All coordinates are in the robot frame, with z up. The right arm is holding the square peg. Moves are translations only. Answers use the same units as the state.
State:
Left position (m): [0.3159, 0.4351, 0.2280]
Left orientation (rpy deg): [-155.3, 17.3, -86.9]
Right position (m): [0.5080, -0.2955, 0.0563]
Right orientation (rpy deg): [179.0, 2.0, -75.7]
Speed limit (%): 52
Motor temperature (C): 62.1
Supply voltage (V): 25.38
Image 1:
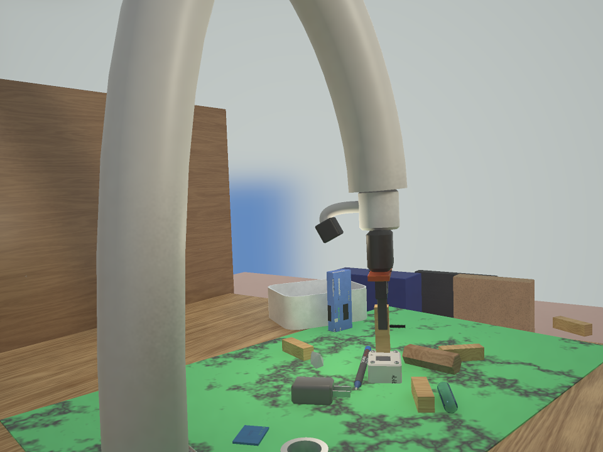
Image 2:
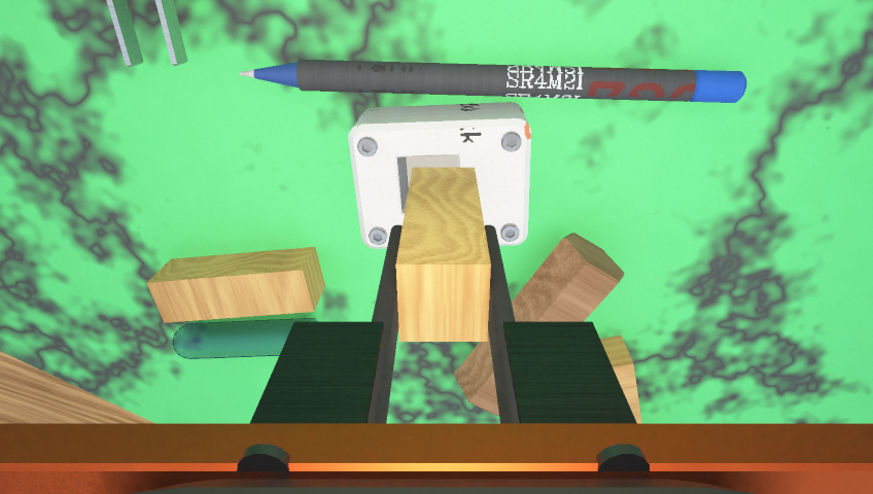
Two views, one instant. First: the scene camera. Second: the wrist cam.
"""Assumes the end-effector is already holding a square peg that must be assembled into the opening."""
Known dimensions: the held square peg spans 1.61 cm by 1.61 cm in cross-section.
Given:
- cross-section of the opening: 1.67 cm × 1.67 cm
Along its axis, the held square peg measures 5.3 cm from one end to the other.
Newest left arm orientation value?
[-155.3, 17.3, -86.9]

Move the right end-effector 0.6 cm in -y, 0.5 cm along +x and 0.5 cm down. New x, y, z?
[0.5130, -0.3015, 0.0513]
